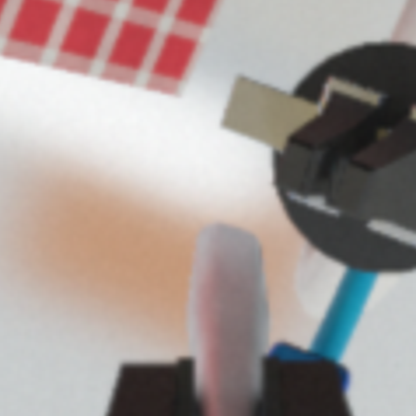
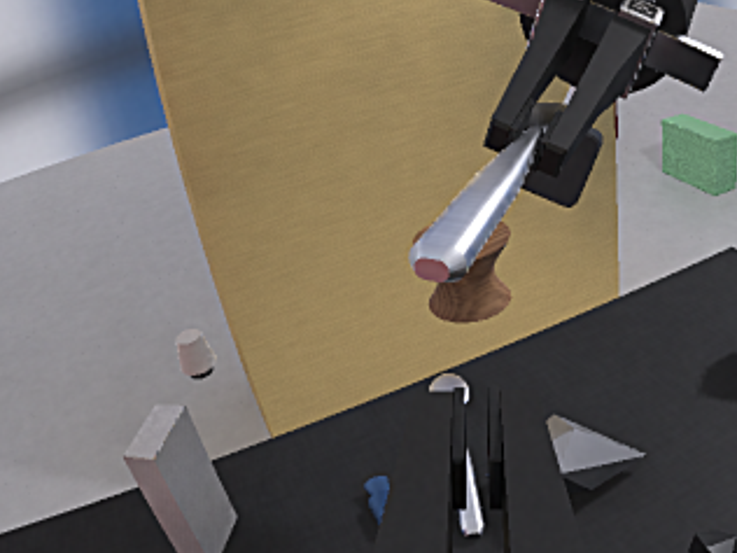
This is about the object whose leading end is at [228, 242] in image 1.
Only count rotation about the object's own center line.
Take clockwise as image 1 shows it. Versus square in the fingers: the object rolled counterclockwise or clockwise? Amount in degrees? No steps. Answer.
clockwise, 18°
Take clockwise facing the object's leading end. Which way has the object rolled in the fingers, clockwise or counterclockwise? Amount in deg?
counterclockwise, 18°
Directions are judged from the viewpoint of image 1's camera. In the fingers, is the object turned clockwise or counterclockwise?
clockwise
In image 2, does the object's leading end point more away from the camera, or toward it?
toward
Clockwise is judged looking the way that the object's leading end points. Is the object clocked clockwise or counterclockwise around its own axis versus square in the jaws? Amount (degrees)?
clockwise, 18°
